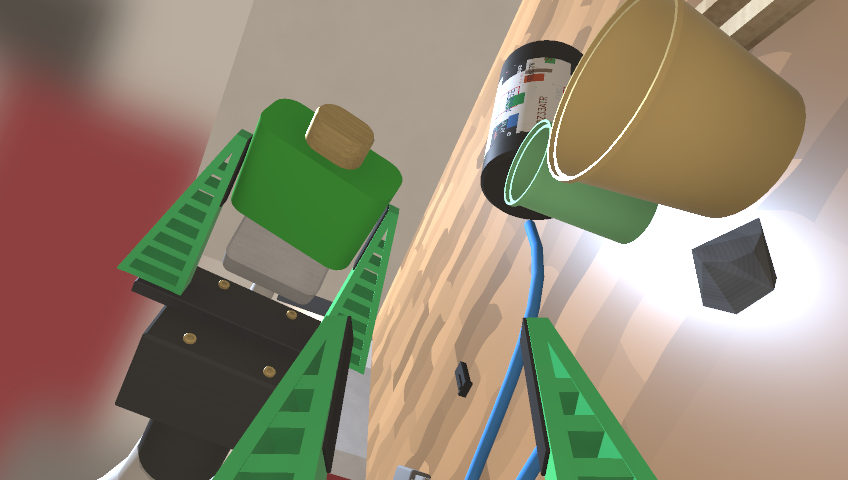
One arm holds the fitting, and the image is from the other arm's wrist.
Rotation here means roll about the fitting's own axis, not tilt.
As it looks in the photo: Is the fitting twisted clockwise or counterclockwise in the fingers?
clockwise
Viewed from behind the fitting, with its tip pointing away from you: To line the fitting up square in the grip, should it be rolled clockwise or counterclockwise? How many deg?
10° clockwise
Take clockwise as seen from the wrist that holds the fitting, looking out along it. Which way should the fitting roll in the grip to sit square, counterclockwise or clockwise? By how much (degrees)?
10° clockwise
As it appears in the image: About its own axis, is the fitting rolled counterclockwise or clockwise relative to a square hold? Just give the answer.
clockwise
